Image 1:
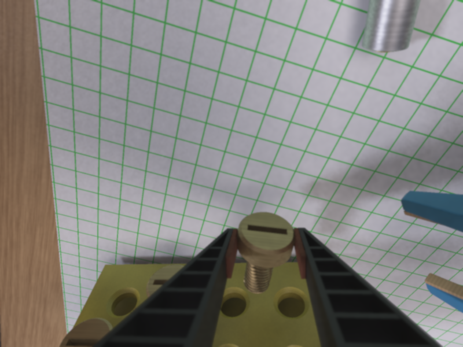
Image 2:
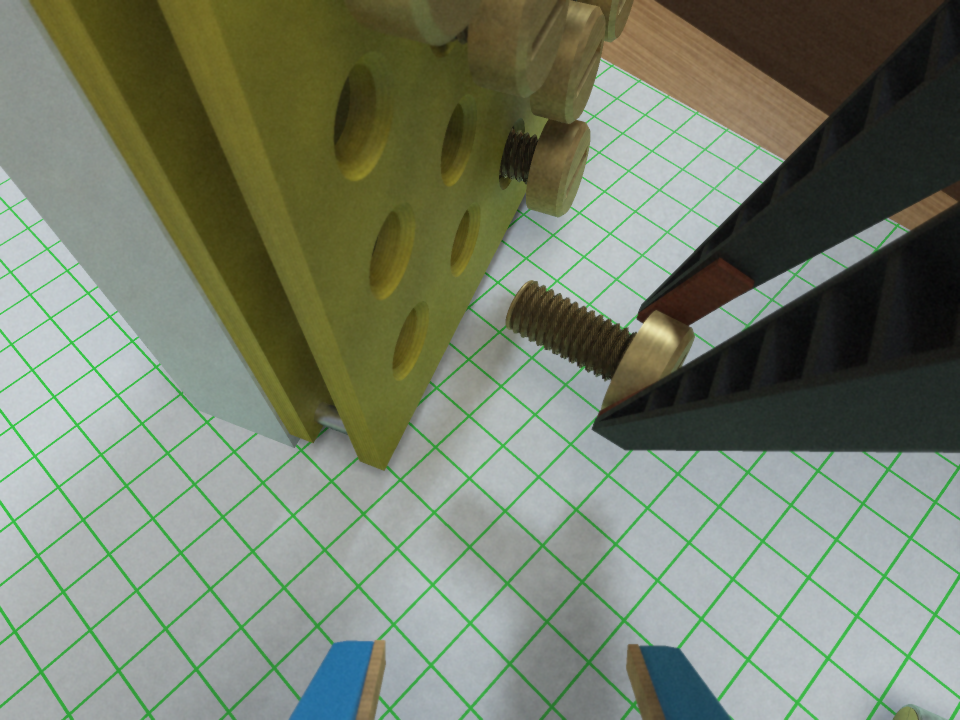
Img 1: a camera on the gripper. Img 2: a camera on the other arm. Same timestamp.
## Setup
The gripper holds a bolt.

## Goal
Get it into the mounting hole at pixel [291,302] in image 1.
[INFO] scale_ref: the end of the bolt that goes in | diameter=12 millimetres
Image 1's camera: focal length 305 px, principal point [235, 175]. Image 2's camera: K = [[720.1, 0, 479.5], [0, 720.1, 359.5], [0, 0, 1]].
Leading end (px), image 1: [256, 282]
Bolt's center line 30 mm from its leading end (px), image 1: [265, 237]
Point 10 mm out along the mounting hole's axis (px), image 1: [291, 290]
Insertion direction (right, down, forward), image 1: [0.11, 0.82, 0.57]
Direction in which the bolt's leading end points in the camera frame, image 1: [-0.09, 0.81, 0.58]
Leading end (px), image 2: [519, 304]
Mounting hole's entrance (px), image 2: [411, 341]
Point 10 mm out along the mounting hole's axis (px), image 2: [455, 356]
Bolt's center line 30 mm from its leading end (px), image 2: [648, 371]
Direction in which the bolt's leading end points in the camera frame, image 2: [-0.83, -0.47, 0.30]
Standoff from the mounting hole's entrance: 17.8 mm
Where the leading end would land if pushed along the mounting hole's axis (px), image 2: [442, 279]
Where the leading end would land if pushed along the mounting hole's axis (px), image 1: [258, 305]

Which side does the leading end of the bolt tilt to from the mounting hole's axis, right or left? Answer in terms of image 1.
Left

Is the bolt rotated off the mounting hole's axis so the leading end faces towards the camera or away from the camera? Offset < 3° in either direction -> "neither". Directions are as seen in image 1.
neither

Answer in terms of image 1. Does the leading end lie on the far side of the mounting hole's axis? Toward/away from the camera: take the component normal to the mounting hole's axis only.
No

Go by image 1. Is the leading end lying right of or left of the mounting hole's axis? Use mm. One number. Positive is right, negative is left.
-15.8

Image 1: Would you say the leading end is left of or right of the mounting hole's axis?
Left
